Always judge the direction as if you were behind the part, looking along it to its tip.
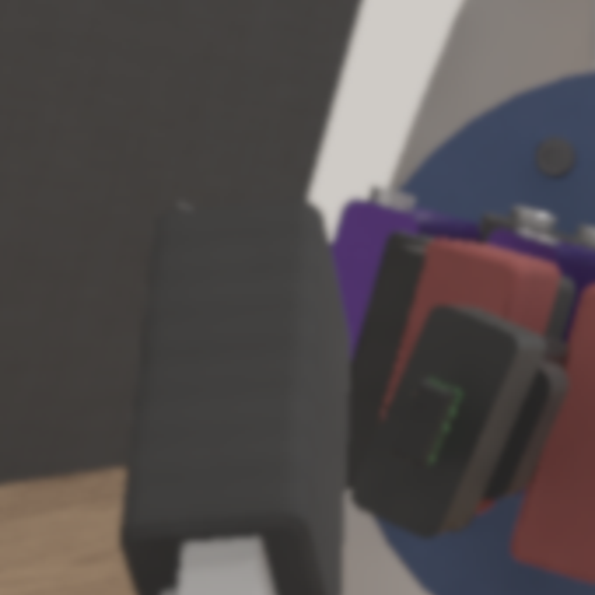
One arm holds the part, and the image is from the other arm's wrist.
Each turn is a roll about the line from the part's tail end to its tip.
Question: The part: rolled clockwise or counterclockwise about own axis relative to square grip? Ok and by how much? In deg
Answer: counterclockwise, 7.2°
